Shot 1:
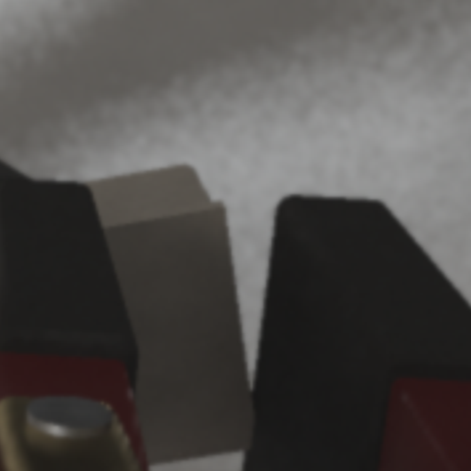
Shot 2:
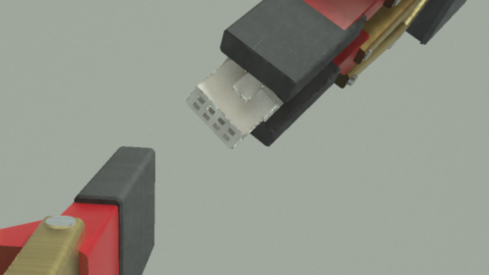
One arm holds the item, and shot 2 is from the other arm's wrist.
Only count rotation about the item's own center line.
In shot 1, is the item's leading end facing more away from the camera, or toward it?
Away
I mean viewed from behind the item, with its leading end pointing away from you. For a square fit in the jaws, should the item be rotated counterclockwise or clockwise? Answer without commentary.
Clockwise
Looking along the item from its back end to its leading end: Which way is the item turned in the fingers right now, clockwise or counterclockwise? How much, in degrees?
Counterclockwise, 14 degrees
